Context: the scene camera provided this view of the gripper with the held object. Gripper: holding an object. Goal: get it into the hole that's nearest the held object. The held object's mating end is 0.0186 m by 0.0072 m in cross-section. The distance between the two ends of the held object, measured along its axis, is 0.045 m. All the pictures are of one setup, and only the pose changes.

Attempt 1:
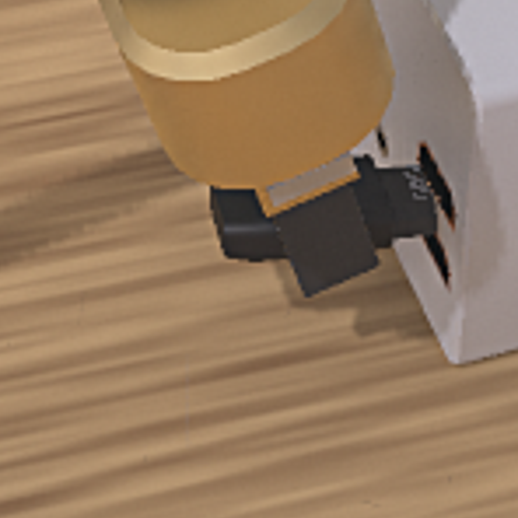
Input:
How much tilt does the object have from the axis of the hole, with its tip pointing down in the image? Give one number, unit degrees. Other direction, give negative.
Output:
+8

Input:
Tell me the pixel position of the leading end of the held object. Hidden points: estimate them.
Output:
(426, 195)

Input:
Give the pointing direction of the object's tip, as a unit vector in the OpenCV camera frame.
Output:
[0.99, -0.08, 0.13]

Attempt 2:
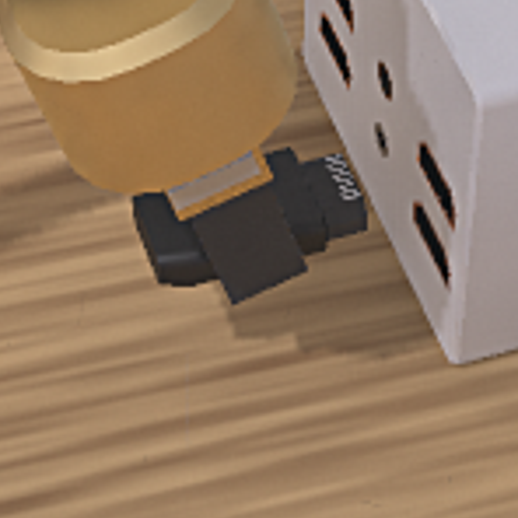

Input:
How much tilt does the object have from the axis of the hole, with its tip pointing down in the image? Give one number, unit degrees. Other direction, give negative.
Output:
-1

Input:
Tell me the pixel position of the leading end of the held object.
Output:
(352, 186)

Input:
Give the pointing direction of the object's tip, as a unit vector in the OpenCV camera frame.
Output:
[0.96, -0.21, 0.20]

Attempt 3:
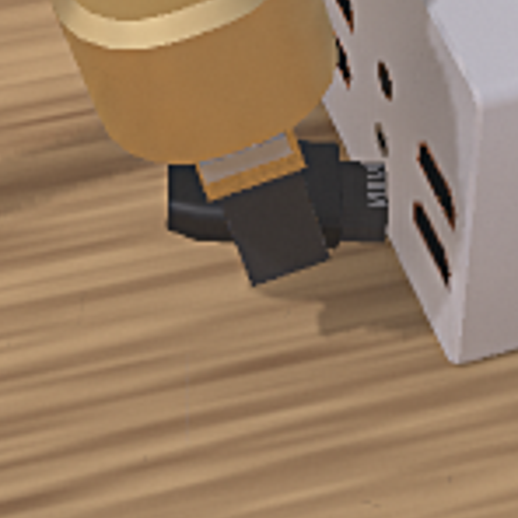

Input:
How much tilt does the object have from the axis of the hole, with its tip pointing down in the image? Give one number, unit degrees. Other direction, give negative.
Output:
+17

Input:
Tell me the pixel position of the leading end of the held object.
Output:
(384, 198)

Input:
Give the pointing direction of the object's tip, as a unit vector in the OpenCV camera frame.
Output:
[1.00, 0.07, 0.03]

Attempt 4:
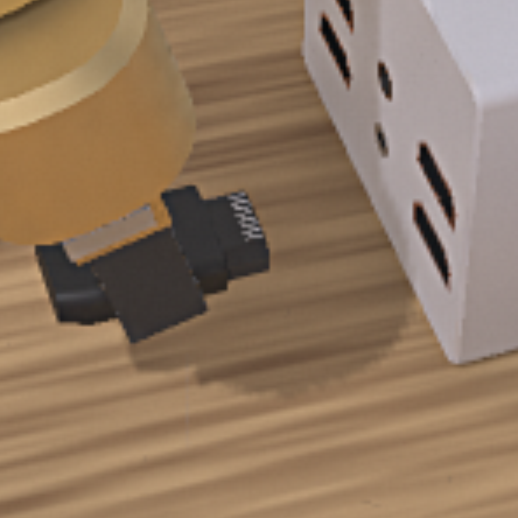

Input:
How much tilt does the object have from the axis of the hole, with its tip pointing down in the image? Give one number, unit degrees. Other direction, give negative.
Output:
0

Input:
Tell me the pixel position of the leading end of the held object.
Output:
(256, 225)

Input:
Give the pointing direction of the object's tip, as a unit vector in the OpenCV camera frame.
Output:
[0.96, -0.20, 0.22]

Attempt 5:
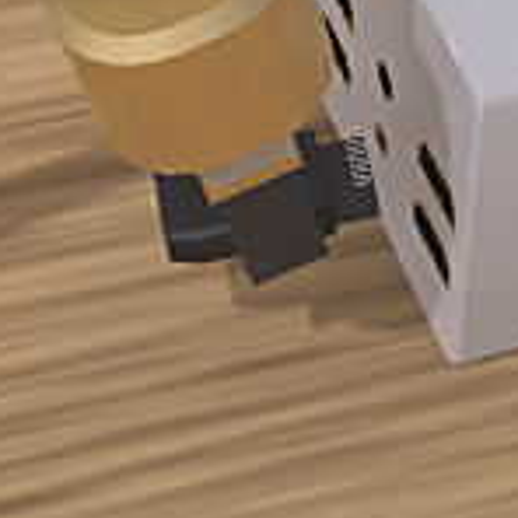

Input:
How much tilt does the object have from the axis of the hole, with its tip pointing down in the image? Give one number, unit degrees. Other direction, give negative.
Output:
+1

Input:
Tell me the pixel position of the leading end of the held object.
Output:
(370, 170)

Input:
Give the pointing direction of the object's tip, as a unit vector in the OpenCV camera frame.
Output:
[0.98, -0.22, -0.01]

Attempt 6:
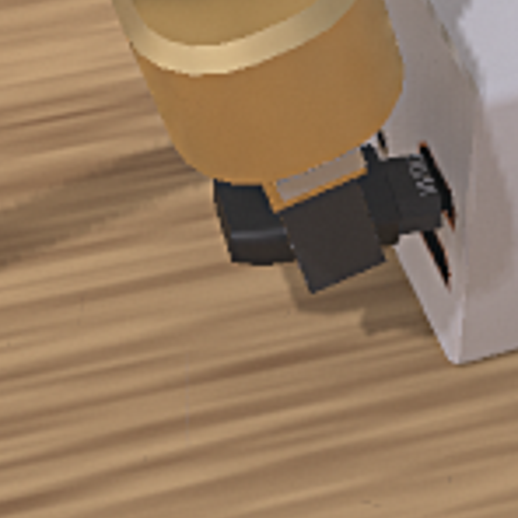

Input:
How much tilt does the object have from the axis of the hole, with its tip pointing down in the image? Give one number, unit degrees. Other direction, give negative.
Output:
+4

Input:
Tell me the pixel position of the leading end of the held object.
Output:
(430, 185)

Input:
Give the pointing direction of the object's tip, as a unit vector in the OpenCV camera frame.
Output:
[0.98, -0.14, 0.14]

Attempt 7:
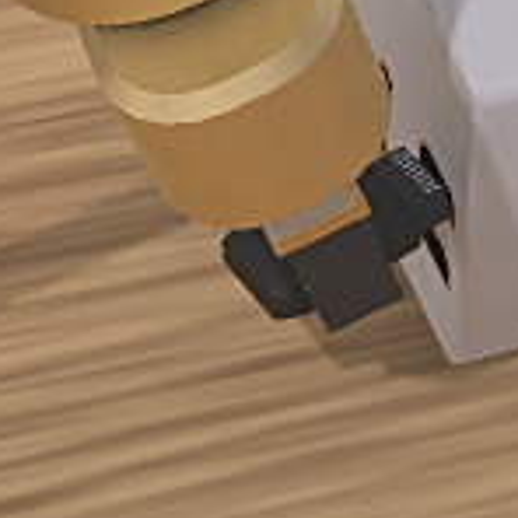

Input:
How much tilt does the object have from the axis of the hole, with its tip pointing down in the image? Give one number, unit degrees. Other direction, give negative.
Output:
-15

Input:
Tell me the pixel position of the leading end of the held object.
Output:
(424, 177)

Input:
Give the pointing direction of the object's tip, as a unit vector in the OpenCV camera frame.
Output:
[0.83, -0.40, 0.39]

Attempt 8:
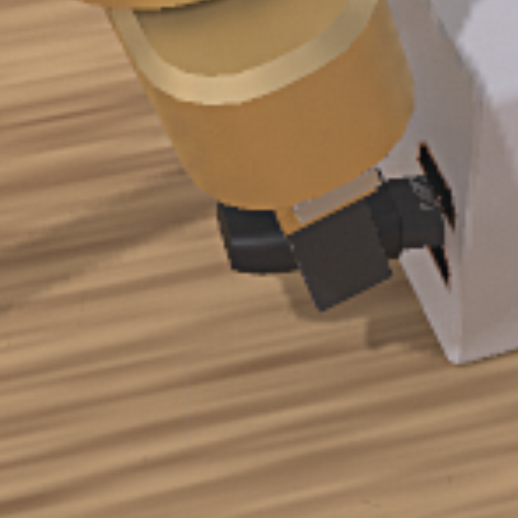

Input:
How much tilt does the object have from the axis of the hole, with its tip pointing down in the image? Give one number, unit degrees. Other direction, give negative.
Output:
+7

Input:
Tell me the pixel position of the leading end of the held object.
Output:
(434, 205)

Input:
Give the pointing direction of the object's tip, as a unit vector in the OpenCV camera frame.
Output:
[0.99, -0.10, 0.12]
